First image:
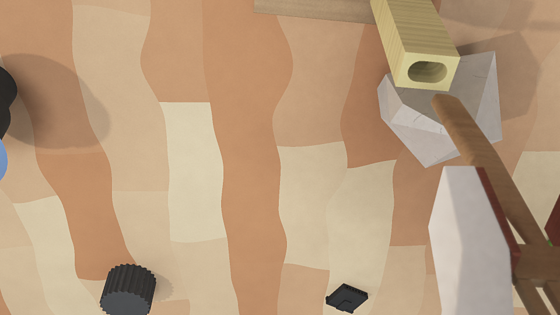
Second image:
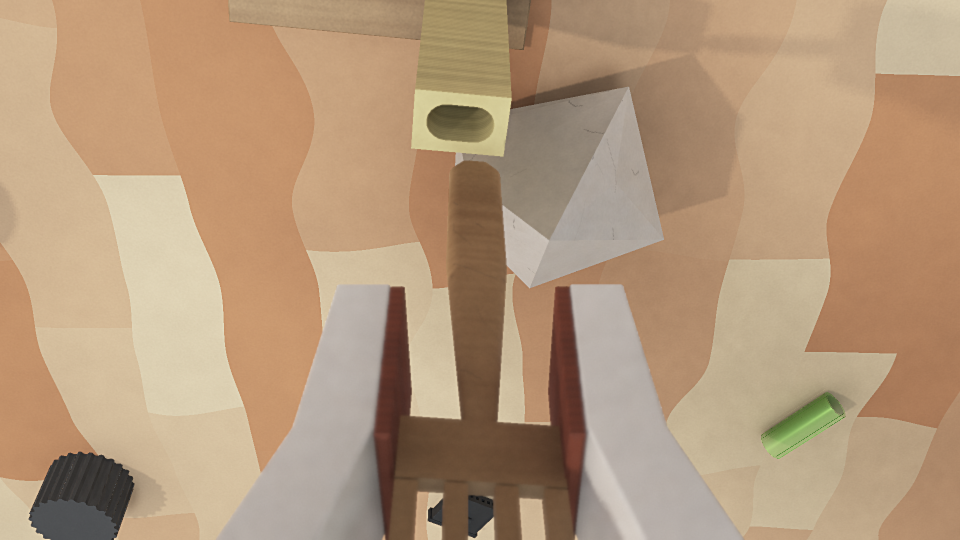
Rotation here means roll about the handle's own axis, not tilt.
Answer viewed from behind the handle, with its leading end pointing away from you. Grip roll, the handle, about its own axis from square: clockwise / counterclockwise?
clockwise

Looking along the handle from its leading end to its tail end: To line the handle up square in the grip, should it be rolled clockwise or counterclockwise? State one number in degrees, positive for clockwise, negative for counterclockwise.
6

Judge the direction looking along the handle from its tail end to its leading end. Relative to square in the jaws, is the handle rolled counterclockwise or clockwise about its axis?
clockwise

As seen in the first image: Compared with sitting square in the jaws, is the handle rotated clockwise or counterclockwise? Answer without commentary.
clockwise
